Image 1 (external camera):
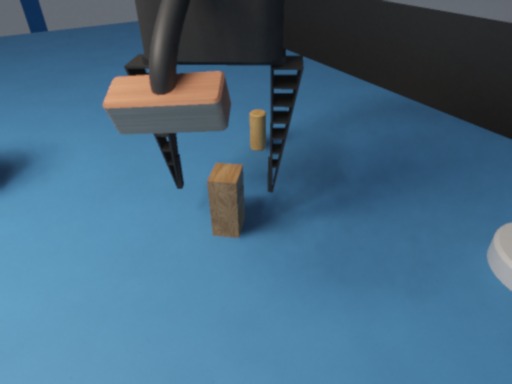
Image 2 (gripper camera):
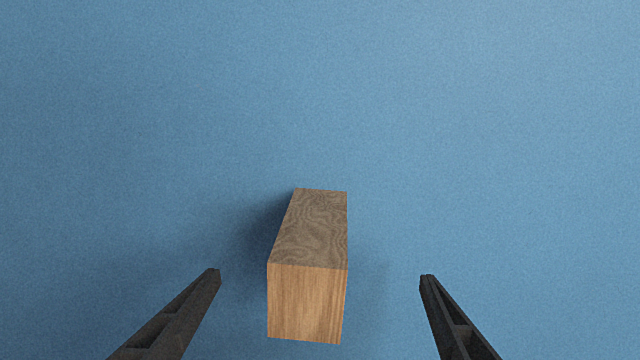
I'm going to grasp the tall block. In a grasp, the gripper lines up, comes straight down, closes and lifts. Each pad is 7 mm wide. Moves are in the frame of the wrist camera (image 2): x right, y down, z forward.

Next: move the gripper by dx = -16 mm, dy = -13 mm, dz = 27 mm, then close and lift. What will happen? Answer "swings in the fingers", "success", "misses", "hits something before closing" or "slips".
success

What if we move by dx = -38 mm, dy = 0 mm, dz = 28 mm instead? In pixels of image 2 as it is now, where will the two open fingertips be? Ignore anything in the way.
(160, 258) and (319, 262)
